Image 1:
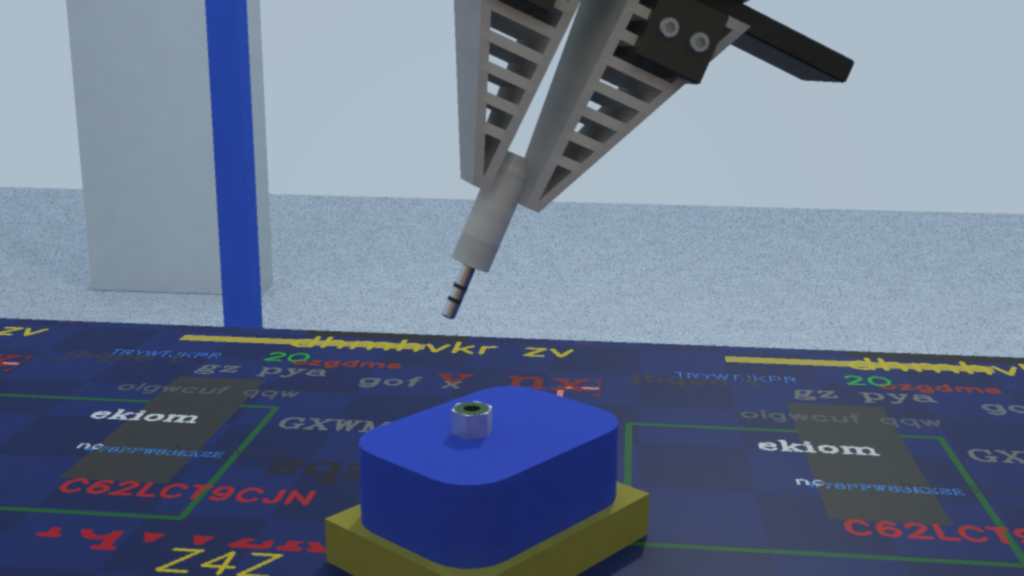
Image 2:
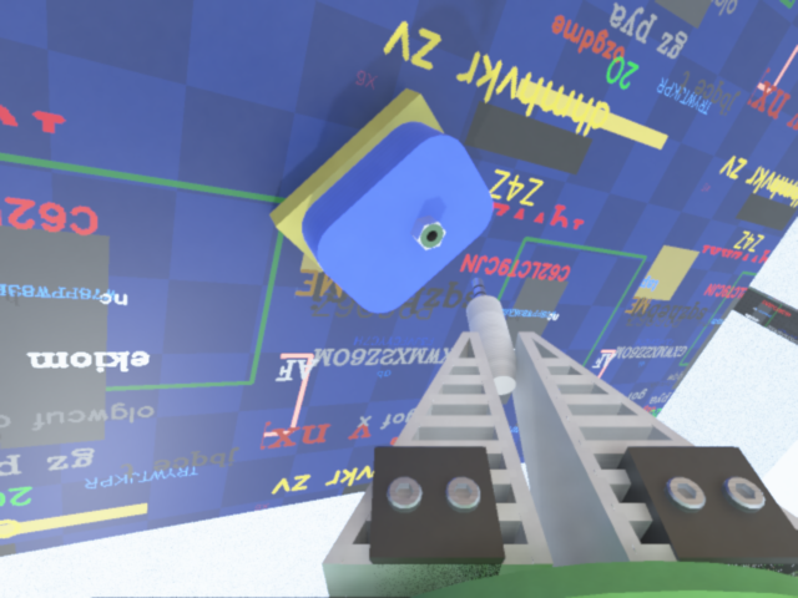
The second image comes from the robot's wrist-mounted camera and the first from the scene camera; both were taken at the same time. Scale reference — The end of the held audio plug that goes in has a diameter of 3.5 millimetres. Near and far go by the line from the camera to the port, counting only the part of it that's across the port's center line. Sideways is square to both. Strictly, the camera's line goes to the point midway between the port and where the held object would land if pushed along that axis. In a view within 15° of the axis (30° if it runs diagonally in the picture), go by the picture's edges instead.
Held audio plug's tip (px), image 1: (447, 317)
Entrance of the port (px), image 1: (471, 408)
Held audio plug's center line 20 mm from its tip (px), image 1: (479, 241)
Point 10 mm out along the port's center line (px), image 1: (471, 369)
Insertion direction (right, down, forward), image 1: [-0.01, 0.97, 0.25]
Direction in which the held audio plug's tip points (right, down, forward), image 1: [-0.39, 0.91, 0.09]
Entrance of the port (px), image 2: (432, 236)
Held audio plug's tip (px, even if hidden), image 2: (476, 281)
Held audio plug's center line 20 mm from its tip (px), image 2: (486, 323)
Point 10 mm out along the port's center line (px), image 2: (446, 248)
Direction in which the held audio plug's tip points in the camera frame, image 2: [0.00, -0.60, 0.80]
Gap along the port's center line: 21.3 mm
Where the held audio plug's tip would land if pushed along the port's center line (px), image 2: (443, 251)
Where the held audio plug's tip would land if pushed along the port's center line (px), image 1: (447, 400)
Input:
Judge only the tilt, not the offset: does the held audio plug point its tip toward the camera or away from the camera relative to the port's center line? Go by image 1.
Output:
Toward
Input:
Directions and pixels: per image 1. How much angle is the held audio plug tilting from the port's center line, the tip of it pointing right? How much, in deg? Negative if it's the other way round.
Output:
-23
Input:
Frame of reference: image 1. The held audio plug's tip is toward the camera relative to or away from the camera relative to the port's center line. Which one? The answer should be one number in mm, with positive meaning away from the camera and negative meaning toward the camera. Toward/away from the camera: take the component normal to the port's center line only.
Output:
5.9
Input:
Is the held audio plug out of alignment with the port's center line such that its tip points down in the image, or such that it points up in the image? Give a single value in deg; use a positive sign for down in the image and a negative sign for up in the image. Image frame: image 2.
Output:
-19
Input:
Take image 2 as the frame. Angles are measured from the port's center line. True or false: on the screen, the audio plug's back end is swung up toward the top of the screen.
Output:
False
